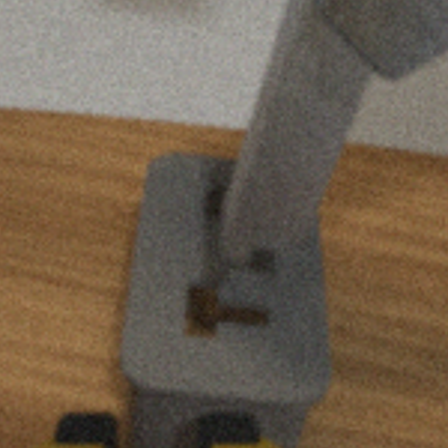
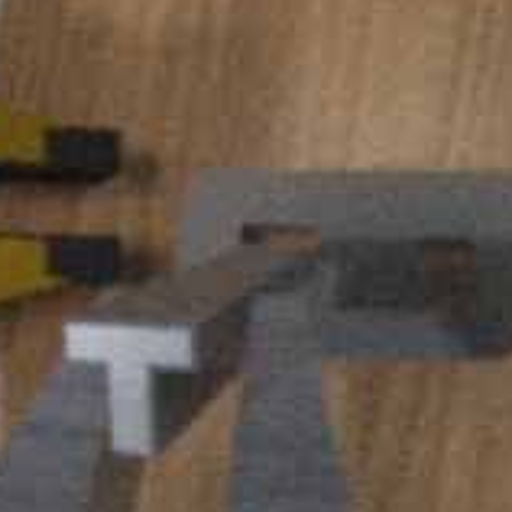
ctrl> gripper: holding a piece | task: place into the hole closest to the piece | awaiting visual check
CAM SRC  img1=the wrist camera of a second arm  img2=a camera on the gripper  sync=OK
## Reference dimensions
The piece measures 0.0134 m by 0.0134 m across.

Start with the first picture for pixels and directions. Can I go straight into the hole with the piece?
Not yet. Swing the piece's back end 7° left, pivoting on its leading end. Move the piece 3 mm left and 3 mm towards the camera. Then push it straight in.

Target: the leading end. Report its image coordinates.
(259, 240)

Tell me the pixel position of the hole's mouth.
(227, 311)

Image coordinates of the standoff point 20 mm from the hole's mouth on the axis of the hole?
(241, 223)

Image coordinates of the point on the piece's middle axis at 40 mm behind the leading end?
(331, 40)

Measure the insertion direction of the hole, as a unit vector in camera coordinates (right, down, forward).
[-0.07, 0.70, 0.71]

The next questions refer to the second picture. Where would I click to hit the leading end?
(277, 283)

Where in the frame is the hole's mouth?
(278, 262)

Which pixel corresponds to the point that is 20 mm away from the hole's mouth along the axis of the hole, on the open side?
(259, 262)

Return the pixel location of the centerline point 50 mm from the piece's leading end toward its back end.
(200, 340)

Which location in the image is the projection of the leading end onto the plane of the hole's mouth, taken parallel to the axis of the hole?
(290, 282)

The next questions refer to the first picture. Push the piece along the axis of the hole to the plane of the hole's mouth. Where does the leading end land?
(248, 304)

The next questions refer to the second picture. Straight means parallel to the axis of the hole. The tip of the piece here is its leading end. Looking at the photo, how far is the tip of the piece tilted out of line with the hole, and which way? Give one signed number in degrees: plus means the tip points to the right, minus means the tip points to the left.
2°

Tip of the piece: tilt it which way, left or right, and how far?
2° to the left

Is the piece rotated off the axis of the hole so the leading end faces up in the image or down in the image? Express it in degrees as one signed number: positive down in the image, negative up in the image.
-7
